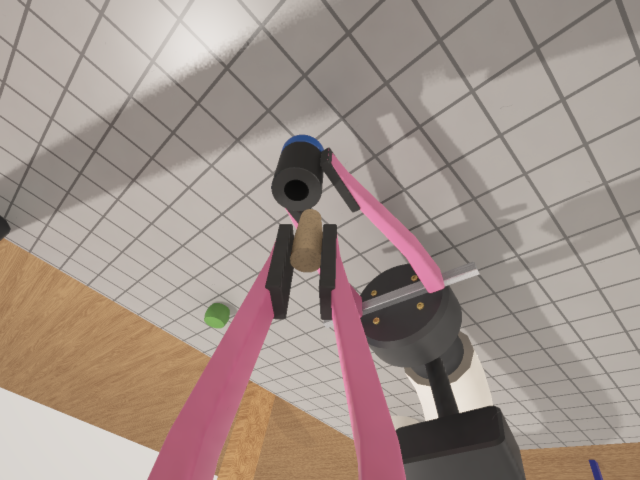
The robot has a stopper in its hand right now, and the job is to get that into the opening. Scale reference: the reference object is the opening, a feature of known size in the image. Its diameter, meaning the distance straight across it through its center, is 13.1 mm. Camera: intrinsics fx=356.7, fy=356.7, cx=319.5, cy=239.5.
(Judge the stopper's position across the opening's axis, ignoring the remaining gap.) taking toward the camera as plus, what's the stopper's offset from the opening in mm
+2 mm
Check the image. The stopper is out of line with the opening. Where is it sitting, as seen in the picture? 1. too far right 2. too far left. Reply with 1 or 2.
1
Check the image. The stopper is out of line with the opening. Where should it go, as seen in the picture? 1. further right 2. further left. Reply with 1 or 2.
2
